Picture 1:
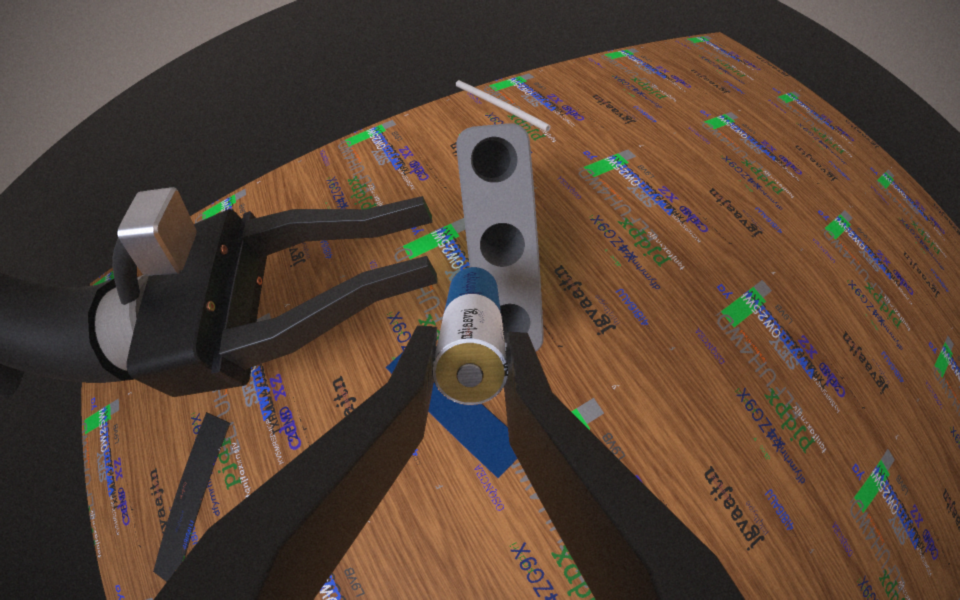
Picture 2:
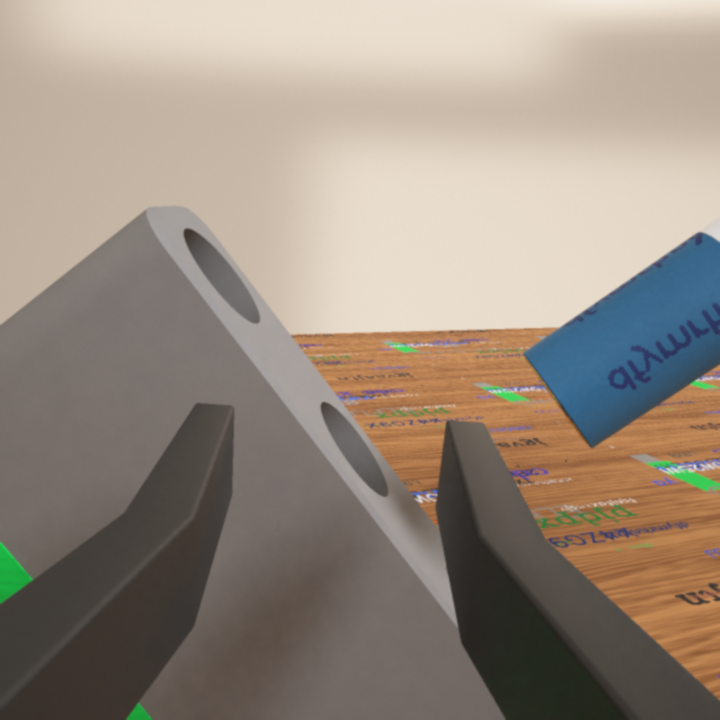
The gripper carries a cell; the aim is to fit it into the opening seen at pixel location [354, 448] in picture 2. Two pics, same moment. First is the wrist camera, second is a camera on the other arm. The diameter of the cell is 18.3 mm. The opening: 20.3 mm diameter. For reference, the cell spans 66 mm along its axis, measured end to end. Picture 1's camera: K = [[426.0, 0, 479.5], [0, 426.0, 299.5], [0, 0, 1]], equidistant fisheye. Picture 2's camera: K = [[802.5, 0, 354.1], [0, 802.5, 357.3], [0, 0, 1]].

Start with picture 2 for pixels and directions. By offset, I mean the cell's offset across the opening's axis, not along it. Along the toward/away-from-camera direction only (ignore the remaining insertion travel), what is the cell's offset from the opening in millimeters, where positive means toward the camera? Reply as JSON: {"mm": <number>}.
{"mm": 10.6}

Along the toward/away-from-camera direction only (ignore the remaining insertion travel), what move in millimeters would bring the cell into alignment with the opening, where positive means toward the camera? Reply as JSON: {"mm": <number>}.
{"mm": -10.6}

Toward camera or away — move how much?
10.6 mm away from the camera.

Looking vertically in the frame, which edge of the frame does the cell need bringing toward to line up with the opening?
The top edge

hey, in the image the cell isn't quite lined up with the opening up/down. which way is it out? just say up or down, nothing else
down
